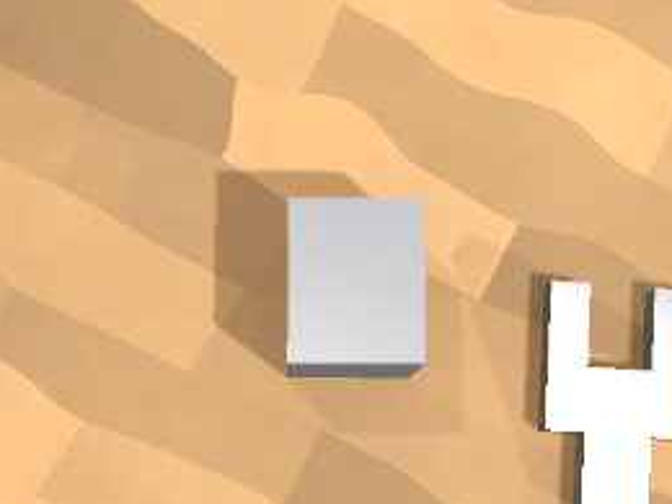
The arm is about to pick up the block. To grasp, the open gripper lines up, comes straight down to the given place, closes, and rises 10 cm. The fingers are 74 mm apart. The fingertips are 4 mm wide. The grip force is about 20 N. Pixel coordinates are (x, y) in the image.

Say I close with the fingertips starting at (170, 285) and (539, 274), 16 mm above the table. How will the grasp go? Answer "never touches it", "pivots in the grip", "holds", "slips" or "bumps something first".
holds
